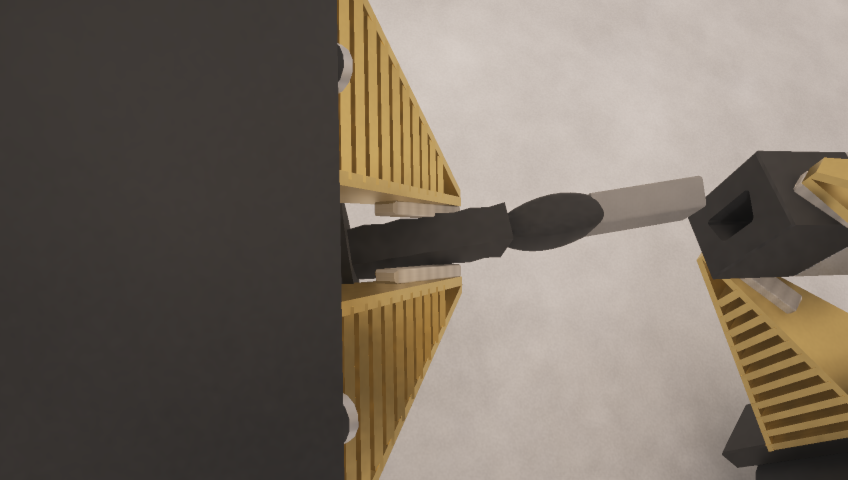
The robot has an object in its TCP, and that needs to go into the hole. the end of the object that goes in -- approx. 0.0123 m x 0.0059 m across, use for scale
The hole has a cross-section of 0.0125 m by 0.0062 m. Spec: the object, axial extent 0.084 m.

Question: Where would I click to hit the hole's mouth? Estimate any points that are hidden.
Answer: (732,218)
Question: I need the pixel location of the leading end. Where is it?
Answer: (690,200)
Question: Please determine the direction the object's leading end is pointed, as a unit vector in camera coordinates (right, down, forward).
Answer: [0.98, -0.16, 0.09]
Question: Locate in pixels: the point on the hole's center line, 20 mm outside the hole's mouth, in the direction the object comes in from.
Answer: (642,219)
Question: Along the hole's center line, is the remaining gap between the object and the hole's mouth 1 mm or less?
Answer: No
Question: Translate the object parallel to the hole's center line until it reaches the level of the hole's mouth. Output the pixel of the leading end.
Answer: (727,199)
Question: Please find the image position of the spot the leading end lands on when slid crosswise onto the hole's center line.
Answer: (694,219)
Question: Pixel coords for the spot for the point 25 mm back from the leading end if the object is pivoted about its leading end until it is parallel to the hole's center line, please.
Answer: (574,200)
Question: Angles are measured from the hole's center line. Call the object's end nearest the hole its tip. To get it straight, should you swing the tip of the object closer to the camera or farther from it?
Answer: farther
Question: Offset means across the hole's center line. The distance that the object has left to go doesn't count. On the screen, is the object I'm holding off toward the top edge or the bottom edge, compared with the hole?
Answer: top
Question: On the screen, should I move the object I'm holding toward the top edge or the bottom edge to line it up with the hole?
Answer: bottom
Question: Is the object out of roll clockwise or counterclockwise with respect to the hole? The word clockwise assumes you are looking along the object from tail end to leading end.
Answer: Clockwise
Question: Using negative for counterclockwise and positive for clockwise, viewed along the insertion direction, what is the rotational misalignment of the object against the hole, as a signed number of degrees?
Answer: +11°
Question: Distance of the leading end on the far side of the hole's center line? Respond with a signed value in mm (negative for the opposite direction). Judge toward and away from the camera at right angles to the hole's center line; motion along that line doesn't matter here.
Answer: 1.4
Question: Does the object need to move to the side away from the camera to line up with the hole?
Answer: No
